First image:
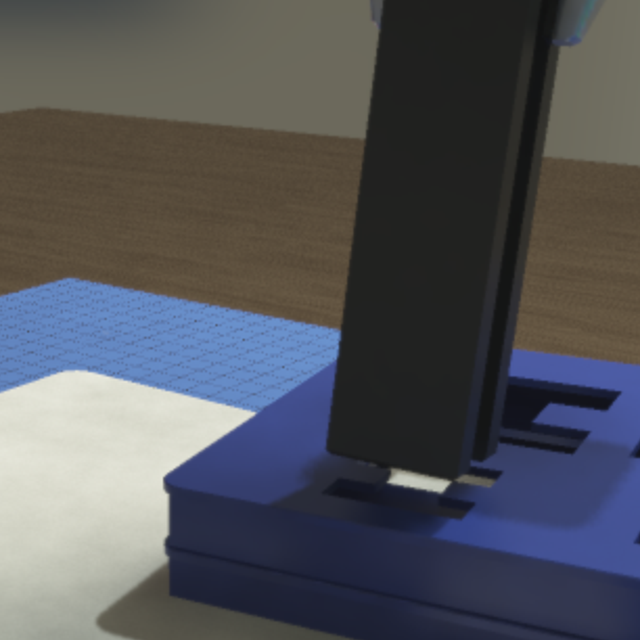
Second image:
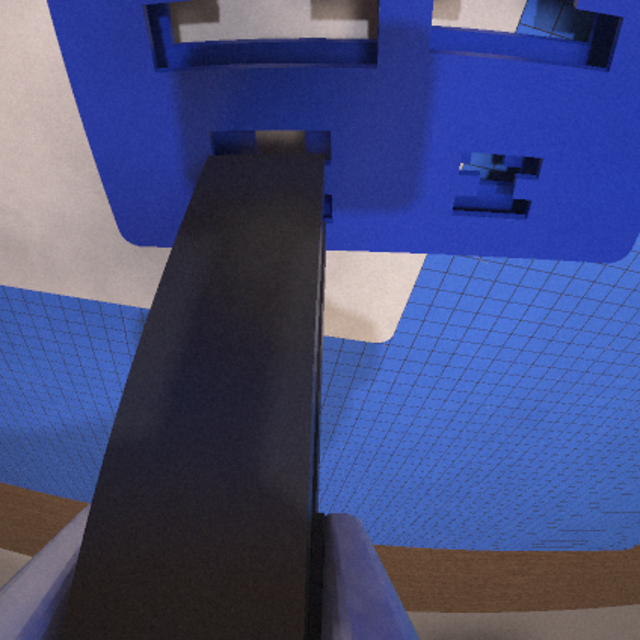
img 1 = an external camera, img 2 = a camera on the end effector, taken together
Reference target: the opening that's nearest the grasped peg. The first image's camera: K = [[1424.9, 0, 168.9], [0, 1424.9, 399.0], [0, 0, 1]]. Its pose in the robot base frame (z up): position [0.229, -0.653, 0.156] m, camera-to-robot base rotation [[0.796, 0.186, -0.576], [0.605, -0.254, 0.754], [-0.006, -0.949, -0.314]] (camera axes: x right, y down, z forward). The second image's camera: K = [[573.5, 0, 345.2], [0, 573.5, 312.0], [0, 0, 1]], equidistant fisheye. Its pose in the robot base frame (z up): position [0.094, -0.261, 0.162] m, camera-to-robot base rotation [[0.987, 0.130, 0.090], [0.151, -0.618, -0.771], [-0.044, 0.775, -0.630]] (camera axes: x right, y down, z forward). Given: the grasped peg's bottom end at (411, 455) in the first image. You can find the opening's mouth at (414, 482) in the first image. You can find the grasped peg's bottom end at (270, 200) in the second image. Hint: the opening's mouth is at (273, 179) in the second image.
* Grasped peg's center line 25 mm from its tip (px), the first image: (426, 352)
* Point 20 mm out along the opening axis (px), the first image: (418, 402)
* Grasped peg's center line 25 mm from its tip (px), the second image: (260, 254)
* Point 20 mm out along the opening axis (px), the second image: (263, 224)
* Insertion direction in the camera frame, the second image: [0.04, -0.78, 0.63]
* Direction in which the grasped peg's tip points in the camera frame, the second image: [0.00, -0.69, 0.73]
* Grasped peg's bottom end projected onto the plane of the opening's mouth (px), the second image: (273, 184)
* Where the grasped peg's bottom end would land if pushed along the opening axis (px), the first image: (410, 485)
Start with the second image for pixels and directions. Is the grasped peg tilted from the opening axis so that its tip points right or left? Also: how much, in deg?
1° left
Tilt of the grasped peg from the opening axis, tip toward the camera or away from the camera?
Away
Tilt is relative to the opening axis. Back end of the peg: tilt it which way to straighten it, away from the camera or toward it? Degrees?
Away from the camera, 8°
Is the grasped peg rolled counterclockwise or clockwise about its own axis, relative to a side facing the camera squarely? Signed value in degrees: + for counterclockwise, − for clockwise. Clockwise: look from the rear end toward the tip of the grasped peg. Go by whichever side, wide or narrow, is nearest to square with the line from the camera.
+13
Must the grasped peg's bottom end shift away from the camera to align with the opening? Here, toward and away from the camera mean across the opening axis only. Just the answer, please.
No
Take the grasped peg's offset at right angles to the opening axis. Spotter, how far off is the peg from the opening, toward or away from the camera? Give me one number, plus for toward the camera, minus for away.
-2 mm
